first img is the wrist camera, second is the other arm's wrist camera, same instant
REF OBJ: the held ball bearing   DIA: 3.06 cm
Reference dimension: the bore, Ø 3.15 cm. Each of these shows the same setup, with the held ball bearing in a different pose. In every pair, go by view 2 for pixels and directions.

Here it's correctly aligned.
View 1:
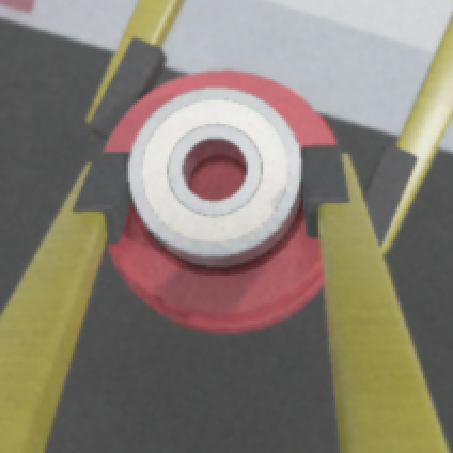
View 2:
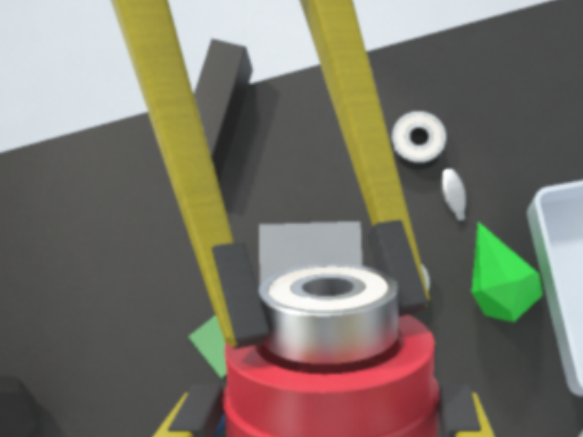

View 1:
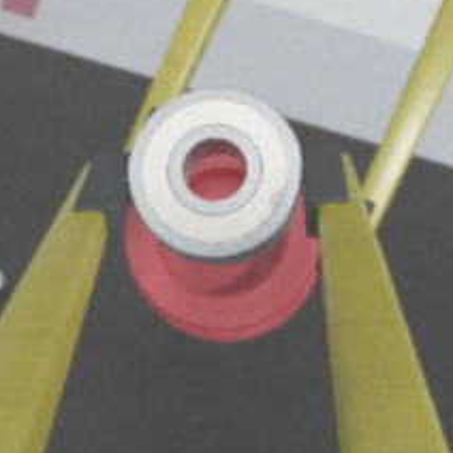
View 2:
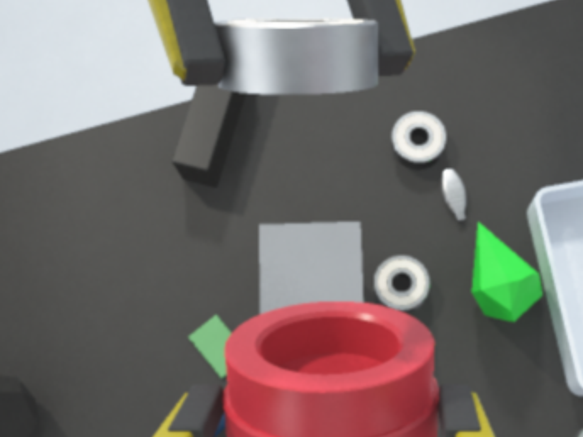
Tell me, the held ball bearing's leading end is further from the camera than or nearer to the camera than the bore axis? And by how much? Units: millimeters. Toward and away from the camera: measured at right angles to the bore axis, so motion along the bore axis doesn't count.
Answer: Further, 0.8 mm
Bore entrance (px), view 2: [330, 340]
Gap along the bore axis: 54.6 mm
